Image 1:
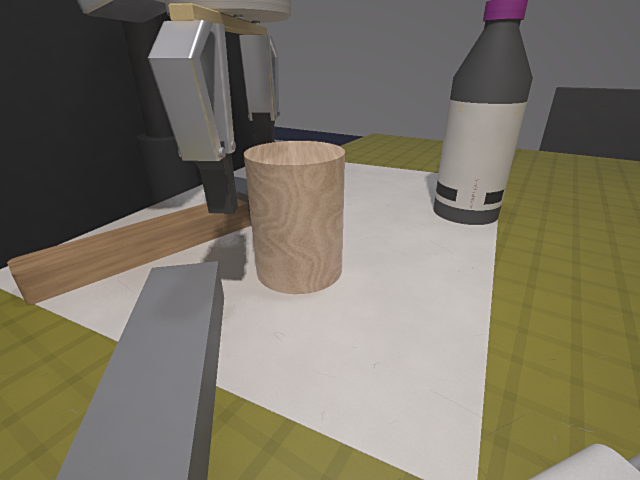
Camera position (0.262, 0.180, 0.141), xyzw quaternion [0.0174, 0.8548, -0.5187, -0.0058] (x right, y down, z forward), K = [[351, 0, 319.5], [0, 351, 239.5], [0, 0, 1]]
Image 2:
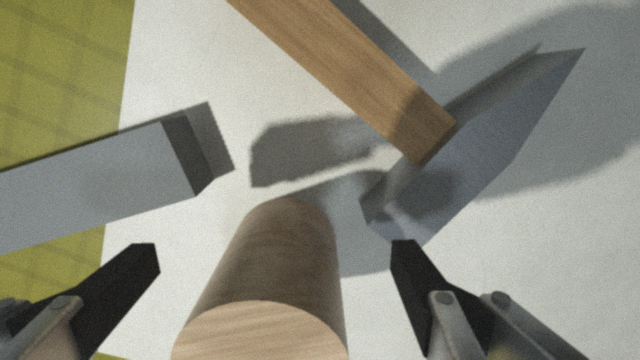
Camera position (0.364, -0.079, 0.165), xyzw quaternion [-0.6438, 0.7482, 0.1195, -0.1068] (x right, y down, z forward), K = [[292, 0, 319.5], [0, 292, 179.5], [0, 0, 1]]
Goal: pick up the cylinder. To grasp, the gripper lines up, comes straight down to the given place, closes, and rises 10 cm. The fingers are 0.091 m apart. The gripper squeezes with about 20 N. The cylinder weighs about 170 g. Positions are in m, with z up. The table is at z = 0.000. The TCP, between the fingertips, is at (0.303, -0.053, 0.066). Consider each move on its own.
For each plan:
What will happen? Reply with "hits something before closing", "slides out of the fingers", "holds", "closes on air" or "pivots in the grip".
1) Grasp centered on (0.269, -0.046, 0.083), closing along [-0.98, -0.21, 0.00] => holds
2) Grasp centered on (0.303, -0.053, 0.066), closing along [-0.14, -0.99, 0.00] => slides out of the fingers
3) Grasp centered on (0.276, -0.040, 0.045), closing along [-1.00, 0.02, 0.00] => holds
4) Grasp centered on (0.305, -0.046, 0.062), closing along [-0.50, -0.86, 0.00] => slides out of the fingers
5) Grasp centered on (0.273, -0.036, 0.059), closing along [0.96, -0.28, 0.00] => holds
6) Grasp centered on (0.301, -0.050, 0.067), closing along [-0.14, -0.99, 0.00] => slides out of the fingers
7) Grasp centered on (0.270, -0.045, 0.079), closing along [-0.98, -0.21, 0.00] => holds
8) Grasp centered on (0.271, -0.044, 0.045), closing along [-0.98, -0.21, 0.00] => holds
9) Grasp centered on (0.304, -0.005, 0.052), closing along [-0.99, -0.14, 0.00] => hits something before closing
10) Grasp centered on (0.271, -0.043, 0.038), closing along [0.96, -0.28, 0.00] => holds
